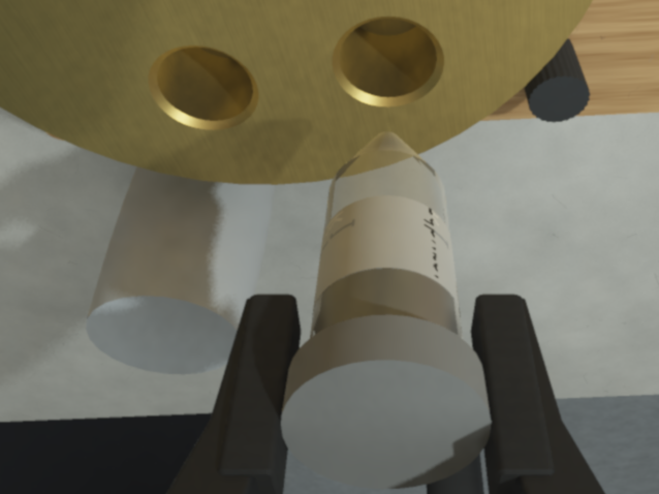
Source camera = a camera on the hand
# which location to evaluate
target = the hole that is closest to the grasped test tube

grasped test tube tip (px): [387, 142]
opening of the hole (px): [388, 64]
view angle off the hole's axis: 37°
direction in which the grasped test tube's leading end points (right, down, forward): [0.00, -0.52, 0.85]
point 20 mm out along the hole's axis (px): [388, 110]
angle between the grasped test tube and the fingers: 9°
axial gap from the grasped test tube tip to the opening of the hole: 32.3 mm
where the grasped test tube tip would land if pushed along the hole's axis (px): [386, 64]
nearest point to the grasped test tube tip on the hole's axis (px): [388, 142]
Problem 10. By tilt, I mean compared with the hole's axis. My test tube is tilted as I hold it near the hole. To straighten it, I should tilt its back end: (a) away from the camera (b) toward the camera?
a
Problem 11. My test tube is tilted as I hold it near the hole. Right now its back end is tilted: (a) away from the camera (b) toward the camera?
b
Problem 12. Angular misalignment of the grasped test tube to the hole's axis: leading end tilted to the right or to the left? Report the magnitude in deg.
0°
